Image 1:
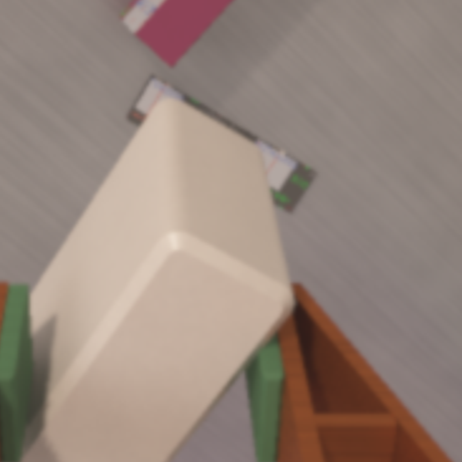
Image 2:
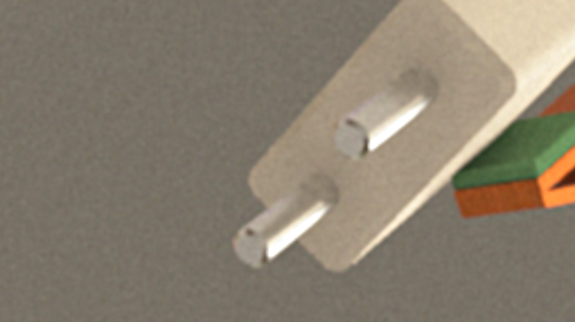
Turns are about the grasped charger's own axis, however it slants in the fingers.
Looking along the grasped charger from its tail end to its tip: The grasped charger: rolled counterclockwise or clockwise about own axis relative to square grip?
Clockwise
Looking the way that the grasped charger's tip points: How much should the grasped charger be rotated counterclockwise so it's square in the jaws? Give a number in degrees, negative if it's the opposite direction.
31
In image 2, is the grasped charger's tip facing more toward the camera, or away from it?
Toward
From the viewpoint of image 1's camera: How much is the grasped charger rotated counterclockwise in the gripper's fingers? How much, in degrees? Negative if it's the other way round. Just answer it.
-31
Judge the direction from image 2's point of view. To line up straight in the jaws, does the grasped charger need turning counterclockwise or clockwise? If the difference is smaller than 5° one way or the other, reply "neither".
Clockwise
